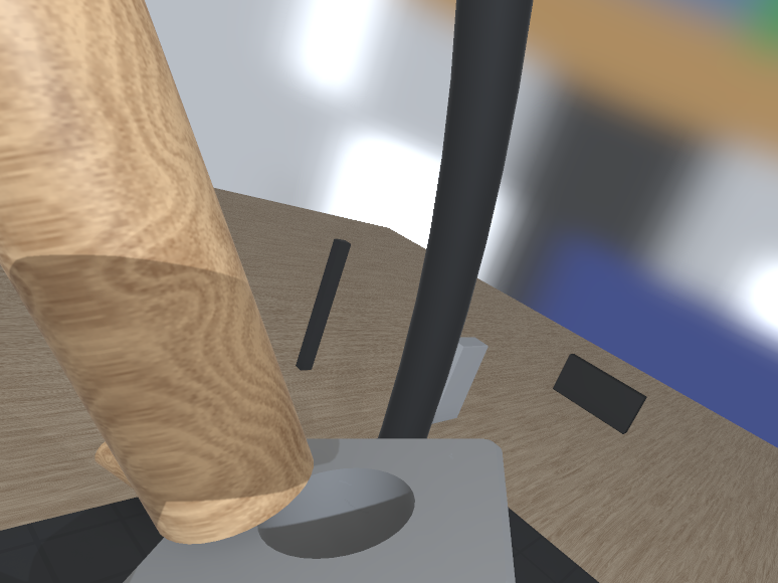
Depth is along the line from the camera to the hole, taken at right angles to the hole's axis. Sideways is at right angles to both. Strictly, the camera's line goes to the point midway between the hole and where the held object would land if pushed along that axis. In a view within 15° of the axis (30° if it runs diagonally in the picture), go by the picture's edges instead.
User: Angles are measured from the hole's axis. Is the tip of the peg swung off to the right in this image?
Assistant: Yes.
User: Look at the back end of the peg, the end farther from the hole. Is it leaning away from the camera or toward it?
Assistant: Toward it
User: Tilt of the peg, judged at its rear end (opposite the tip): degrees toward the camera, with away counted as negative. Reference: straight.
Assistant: 4.8°
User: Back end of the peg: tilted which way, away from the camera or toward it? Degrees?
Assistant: Toward the camera, 4.8°
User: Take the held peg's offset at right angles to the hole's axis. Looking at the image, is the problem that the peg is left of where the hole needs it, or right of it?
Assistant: It's left of it.
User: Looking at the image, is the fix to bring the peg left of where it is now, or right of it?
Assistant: The fix is to bring it right.
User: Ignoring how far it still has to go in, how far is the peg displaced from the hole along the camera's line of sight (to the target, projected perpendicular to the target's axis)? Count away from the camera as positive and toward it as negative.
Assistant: +8.8 mm
